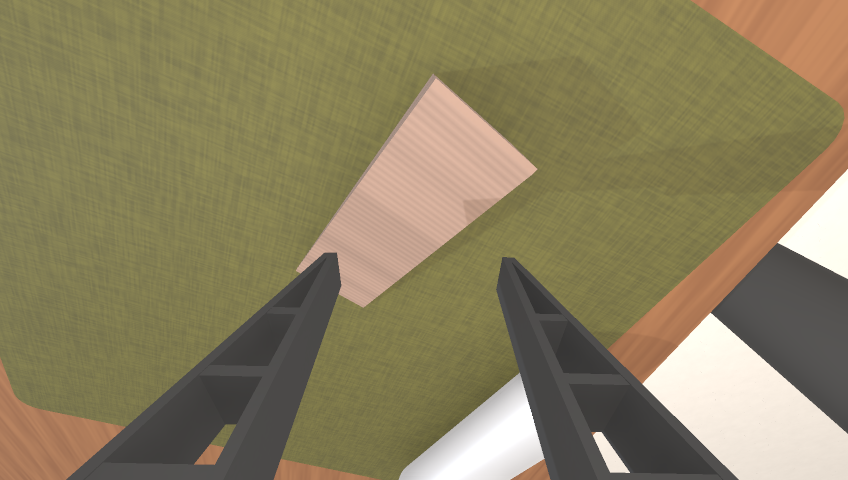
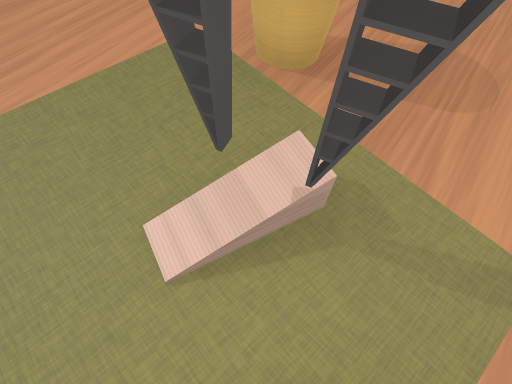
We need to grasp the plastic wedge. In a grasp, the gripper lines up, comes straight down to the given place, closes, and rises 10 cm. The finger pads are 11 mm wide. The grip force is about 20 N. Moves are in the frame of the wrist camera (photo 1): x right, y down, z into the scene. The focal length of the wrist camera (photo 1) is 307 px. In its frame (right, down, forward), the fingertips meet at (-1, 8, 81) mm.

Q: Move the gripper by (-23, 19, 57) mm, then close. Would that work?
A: No.

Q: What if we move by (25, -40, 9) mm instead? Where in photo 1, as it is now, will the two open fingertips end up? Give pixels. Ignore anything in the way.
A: (432, 130) and (576, 134)

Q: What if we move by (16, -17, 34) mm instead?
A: (406, 216) and (519, 219)

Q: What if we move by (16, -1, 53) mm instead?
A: (408, 255) and (505, 257)

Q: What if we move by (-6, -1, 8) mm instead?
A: (326, 264) and (471, 268)

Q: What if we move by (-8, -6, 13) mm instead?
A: (326, 244) and (464, 248)

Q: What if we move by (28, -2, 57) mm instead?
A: (437, 251) and (530, 254)

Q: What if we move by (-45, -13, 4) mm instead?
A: (179, 221) and (332, 225)

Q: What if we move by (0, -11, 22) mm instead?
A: (357, 228) and (483, 232)
